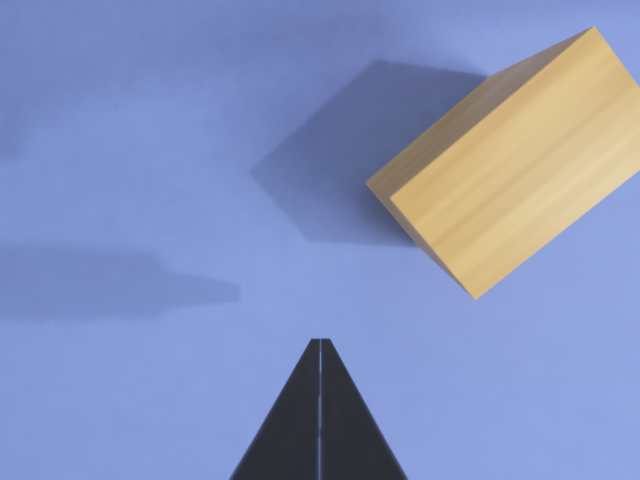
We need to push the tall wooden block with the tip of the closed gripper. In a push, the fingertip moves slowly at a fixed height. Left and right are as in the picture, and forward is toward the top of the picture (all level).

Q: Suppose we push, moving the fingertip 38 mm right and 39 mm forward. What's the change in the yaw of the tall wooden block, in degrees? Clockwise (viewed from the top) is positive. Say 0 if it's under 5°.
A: 0

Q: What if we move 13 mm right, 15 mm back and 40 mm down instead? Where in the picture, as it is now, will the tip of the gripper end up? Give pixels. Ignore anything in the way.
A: [355, 344]

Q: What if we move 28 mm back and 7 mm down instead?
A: [319, 424]
